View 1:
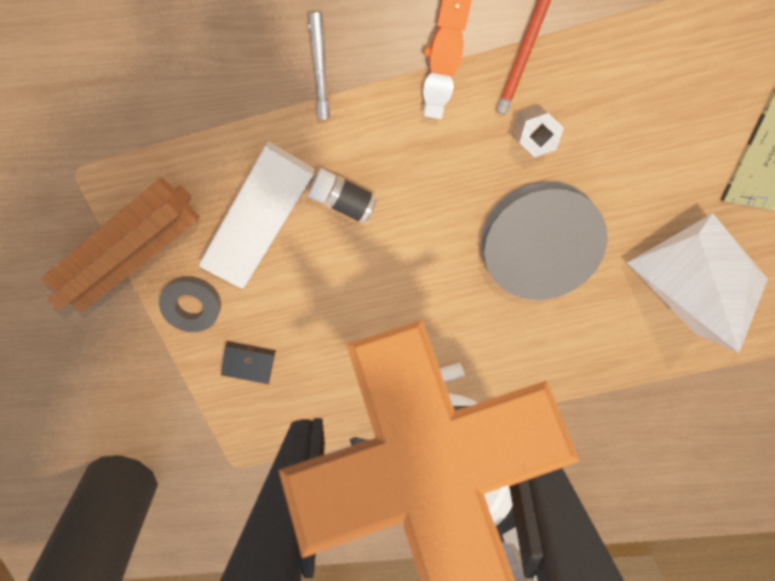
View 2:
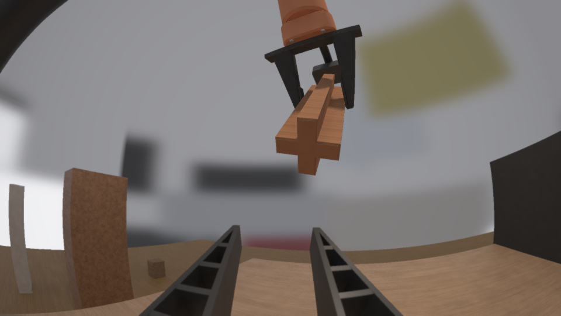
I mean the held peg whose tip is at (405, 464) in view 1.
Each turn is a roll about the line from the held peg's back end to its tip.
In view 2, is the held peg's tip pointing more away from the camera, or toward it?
Toward

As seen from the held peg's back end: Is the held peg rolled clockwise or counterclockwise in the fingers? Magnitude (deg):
18.2° counterclockwise

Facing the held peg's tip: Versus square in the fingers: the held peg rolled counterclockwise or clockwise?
Clockwise

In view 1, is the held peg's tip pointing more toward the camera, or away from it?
Away
